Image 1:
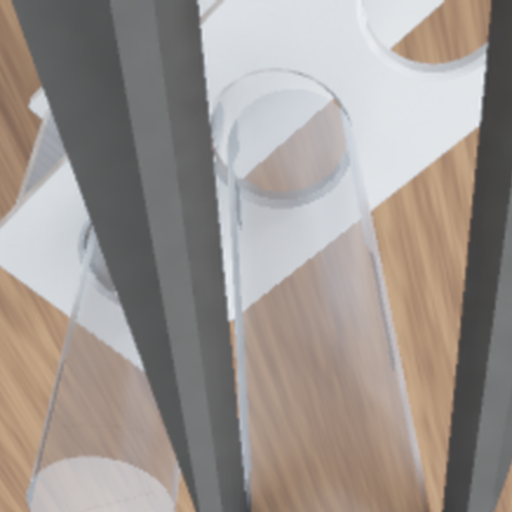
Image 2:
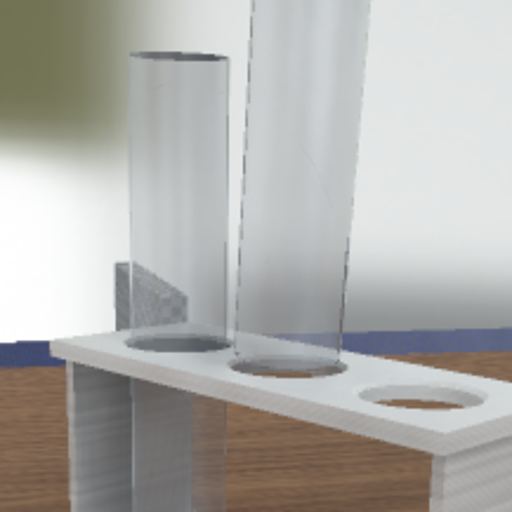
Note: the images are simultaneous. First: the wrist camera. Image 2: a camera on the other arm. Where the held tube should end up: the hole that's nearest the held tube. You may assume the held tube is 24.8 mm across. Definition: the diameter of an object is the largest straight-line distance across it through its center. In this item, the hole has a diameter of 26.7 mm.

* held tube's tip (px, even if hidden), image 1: [291, 150]
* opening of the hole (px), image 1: [279, 141]
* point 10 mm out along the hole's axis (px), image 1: [277, 170]
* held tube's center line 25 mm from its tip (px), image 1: [300, 222]
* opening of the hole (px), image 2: [287, 365]
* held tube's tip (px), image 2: [286, 357]
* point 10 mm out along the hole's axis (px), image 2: [288, 323]
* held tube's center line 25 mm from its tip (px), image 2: [294, 251]
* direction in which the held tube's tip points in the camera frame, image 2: [-0.07, 0.94, 0.33]
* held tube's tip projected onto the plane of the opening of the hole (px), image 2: [286, 367]
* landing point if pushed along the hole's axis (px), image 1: [292, 143]
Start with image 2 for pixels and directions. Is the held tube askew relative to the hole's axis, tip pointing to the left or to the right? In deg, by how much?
2.4° left
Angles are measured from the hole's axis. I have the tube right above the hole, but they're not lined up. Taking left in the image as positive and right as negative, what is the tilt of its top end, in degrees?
-2.4°
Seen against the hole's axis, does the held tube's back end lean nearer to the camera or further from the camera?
nearer
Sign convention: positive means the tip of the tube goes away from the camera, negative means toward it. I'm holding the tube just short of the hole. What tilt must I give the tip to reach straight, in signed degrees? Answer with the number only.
-5.2
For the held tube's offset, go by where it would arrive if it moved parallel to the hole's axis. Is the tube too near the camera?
Yes
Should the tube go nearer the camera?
No
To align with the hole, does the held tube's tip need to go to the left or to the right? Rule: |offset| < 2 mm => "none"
none
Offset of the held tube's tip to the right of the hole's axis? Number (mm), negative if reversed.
0
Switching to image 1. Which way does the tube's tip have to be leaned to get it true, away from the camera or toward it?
Toward
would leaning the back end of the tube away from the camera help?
yes
